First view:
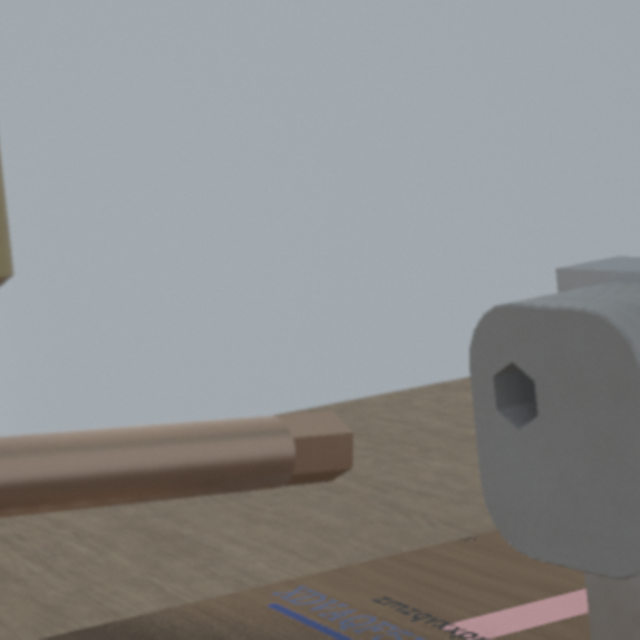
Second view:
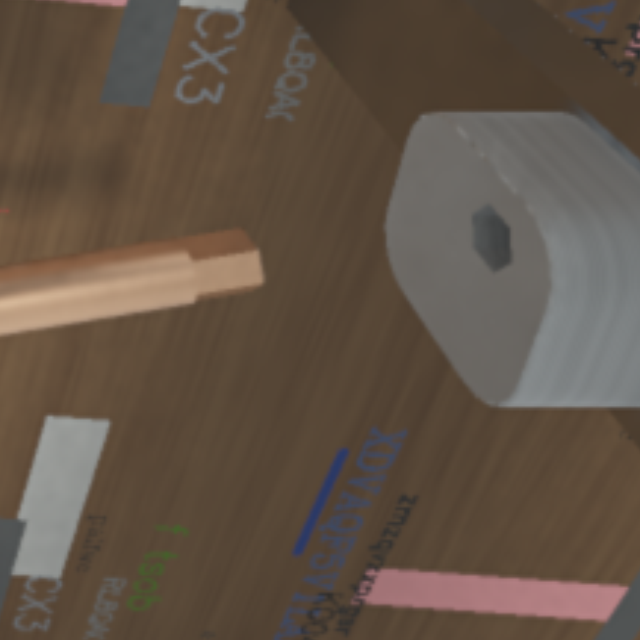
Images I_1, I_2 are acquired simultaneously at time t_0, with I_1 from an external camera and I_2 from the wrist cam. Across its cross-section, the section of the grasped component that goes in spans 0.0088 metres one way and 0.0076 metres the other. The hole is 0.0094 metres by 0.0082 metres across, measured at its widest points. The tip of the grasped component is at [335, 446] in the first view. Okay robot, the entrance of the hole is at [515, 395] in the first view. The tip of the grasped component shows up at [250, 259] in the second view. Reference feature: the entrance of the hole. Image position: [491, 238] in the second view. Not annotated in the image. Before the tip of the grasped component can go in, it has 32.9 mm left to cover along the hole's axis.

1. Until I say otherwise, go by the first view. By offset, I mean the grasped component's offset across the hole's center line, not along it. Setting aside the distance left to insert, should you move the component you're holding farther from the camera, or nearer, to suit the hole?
Farther

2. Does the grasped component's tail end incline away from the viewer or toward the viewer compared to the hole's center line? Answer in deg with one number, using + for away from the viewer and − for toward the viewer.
-6

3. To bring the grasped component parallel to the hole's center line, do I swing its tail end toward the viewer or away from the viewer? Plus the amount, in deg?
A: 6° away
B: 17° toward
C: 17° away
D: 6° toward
A

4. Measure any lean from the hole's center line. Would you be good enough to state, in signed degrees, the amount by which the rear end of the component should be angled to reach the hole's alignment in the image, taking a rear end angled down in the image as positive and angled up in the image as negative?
+6°

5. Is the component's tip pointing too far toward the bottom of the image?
Yes

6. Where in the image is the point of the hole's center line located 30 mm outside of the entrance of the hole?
[336, 438]

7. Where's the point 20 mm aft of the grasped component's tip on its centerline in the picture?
[205, 458]

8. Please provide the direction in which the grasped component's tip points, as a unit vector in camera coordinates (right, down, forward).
[0.84, -0.01, 0.55]

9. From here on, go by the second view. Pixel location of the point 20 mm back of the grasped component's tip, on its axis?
[113, 281]

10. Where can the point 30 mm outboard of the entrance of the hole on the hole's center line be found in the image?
[275, 238]

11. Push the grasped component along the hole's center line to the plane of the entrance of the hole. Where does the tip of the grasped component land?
[484, 259]

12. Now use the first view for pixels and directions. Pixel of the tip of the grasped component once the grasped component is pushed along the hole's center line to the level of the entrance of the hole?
[534, 398]

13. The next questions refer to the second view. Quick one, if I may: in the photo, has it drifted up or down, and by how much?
Down, 3 mm
